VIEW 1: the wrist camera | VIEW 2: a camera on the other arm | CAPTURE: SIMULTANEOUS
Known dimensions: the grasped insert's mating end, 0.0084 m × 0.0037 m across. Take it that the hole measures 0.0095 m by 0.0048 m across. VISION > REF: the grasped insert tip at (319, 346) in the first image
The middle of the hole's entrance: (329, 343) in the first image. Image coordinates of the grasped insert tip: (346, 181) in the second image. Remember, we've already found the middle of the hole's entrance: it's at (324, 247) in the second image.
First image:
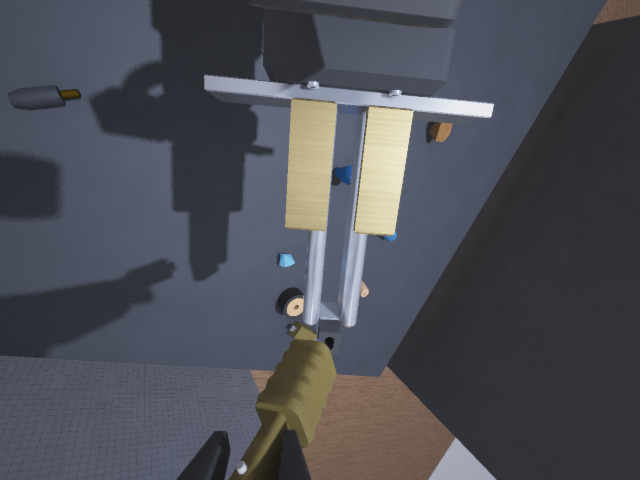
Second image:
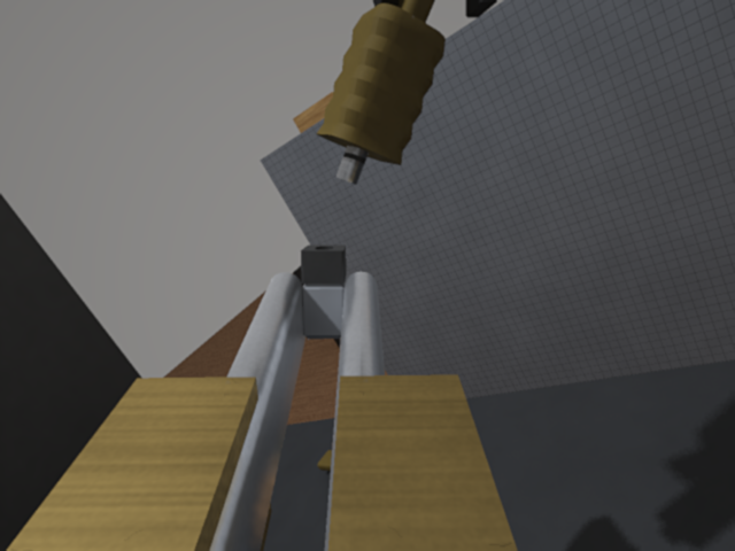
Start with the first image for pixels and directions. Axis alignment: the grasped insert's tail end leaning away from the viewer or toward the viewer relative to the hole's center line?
toward

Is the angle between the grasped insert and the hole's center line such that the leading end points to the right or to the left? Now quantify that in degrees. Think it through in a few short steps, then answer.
Leading end at (319, 346)
30 mm back along its center line: (288, 411)
If it were straight, that would be at (320, 420)
The difference has a component of 32.6 px to the left
At about 3.02 px/mm, that's 32.6 / 3.02 = 10.8 mm
Its tail end leans asin(10.8 / 30) = 21° that way, so its leading end points to the right
Answer: right, 21°

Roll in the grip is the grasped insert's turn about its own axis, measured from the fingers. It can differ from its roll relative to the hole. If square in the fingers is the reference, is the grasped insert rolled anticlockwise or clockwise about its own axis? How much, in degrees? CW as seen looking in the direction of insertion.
anticlockwise, 15°

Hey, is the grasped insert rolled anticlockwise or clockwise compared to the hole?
anticlockwise

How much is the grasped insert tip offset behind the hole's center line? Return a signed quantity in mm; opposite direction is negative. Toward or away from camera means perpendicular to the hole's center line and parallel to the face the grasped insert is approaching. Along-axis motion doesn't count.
-18.5

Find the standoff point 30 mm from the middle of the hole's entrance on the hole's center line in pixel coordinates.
(332, 401)

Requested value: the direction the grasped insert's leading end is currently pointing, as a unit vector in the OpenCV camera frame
[0.34, -0.40, 0.85]

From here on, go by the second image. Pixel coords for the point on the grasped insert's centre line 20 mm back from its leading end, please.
(377, 95)

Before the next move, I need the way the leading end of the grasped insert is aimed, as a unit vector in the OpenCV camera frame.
[-0.36, 0.92, 0.17]

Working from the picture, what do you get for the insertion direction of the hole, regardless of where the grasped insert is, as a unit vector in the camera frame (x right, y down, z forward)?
[0.01, 0.99, 0.17]

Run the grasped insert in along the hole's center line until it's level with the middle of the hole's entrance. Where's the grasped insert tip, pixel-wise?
(347, 255)

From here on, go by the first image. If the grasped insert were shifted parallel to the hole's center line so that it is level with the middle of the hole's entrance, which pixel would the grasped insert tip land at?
(318, 316)

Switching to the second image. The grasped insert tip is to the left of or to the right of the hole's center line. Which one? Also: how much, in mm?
right, 5.7 mm

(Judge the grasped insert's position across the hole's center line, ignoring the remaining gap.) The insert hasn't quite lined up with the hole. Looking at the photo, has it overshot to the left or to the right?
It has overshot to the right.

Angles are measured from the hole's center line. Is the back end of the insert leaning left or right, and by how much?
Right, 21°
